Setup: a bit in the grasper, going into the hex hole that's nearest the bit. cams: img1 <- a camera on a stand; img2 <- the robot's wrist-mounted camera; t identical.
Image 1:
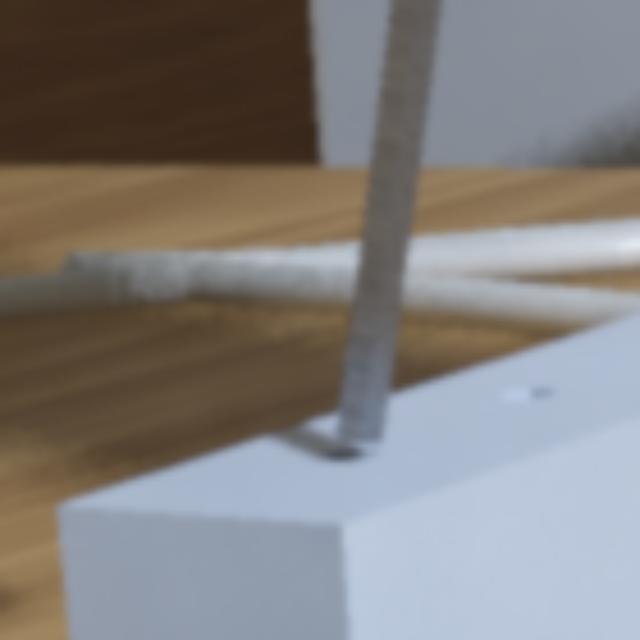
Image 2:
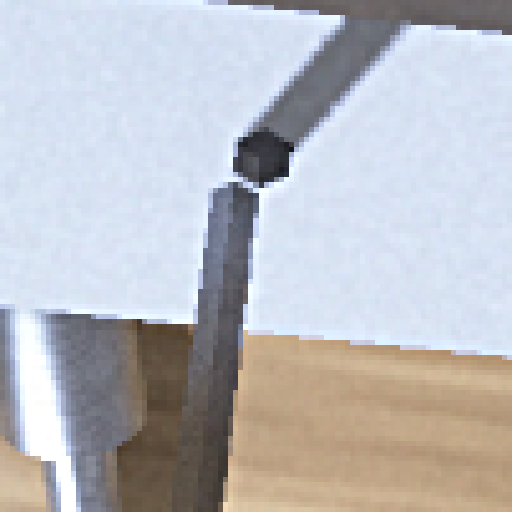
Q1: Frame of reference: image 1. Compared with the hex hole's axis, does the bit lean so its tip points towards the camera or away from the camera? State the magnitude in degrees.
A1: 13 degrees away
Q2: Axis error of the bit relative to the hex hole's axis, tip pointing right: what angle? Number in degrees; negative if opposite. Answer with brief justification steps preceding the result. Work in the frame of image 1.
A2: Tip at (359, 435)
20 mm back along its center line: (401, 116)
If it were straight, that would be at (336, 99)
The difference has a component of 63.1 px right
At about 17.05 px/mm, that's 63.1 / 17.05 = 3.7 mm
Its back end leans asin(3.7 / 20) = 11° that way, so its tip points left
Answer: -11
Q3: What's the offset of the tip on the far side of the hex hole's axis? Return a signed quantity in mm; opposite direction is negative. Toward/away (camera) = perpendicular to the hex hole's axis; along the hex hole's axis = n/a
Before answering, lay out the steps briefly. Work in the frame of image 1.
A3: Image 1: tip at (359, 435), hex hole at (349, 454)
Image 2: tip at (235, 198), hex hole at (262, 158)
Let g be the gap along the axis, d the offset away from image 1's camera, and s the offset to the right in image 1
s ≈ 0.7 mm
In image 1 it looks 1.1 mm out along the axis: 0.98 g + 0.19 d = 1.1
In image 2 it looks -1.8 mm across the axis (right is positive): 0.88 d + 0.47 s = -1.8
Solving: g = 1.6 mm, d = -2.4 mm
Answer: -2.4
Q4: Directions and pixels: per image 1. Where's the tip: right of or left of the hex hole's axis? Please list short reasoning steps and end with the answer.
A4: Tip at (359, 435), hex hole at (349, 454)
Gap along the axis ≈ 1.6 mm
Pushed straight in, it lands at (361, 461)
Its miss has a component of 11.8 px right
Scale that way ≈ 16.26 px/mm
Offset = 11.8 / 16.26 = 0.7 mm
Answer: Right
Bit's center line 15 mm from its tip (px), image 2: (212, 385)
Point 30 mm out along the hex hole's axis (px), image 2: (271, 439)
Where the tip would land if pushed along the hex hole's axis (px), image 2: (234, 186)
